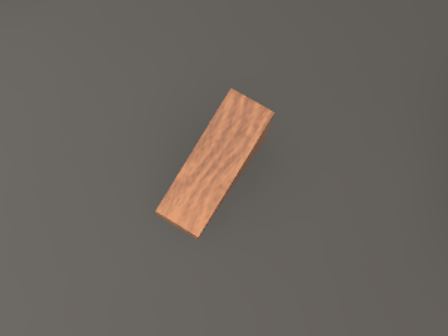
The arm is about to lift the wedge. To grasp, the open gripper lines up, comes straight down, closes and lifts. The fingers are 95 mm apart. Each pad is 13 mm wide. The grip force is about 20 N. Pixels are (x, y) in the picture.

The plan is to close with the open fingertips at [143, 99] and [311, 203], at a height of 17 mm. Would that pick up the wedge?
Yes.
